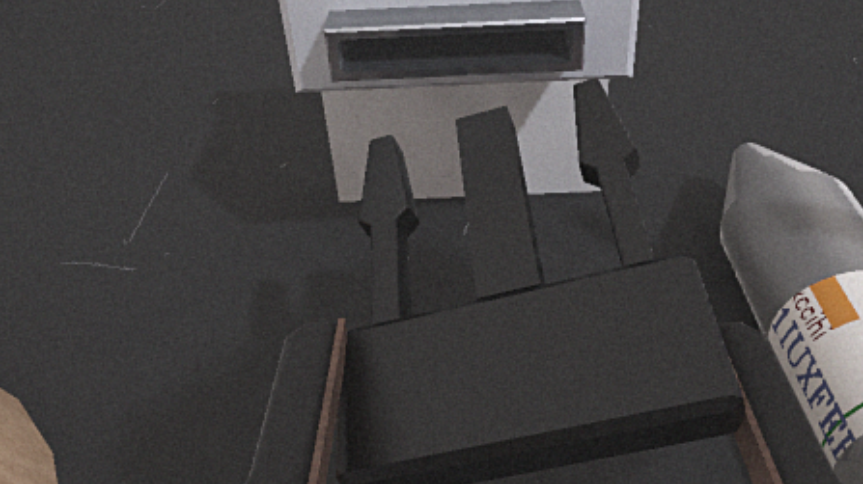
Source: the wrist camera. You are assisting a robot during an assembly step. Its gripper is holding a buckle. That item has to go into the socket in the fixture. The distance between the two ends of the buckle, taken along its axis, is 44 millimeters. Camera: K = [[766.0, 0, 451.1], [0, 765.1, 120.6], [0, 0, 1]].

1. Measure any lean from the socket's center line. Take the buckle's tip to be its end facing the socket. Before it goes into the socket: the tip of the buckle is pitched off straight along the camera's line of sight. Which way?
Toward the lens

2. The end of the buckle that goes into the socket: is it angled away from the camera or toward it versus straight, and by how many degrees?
Toward the camera, 14°

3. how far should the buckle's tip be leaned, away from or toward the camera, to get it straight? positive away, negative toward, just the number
+14°

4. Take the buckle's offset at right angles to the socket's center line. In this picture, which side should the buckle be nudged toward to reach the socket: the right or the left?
It should be nudged toward the left.

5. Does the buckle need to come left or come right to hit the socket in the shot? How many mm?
Left, 4 mm

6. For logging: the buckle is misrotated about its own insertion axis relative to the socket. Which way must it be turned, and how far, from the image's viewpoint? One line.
clockwise 15 degrees

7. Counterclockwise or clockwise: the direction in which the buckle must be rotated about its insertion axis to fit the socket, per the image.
clockwise

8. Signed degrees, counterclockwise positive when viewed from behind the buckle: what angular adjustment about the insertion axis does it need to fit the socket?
-15

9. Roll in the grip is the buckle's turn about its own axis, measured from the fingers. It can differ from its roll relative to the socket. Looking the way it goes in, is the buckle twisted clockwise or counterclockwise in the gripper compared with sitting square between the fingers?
It's twisted counterclockwise in the gripper.

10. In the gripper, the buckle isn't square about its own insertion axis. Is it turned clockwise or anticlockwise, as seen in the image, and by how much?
anticlockwise, 17°

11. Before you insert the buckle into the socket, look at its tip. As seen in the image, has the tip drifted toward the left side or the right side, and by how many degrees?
The left side, 4 degrees

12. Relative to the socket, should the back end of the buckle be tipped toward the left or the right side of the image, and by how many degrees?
Toward the left side, 4 degrees

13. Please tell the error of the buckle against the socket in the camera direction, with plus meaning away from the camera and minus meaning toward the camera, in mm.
+1 mm

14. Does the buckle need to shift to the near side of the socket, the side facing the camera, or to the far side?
near

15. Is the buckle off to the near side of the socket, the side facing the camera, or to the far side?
far
